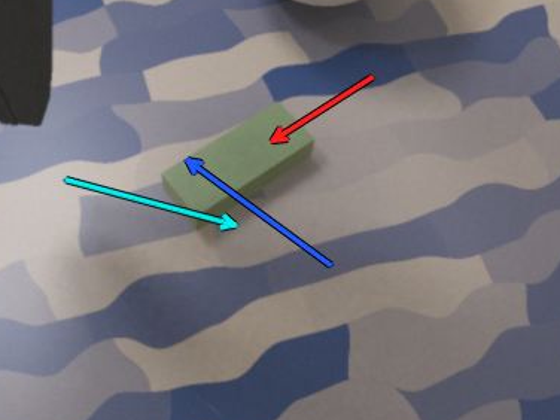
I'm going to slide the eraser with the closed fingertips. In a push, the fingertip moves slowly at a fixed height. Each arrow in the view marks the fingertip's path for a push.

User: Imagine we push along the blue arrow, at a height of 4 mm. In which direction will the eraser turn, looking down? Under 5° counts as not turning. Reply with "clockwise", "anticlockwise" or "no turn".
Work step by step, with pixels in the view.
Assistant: The push goes from [330, 264] to [188, 160].
In the view, it goes mostly left.
The center of mass is at [238, 164].
The push's line passes below the center of mass.
Pushing left, below the center of mass, turns it clockwise.
Answer: clockwise
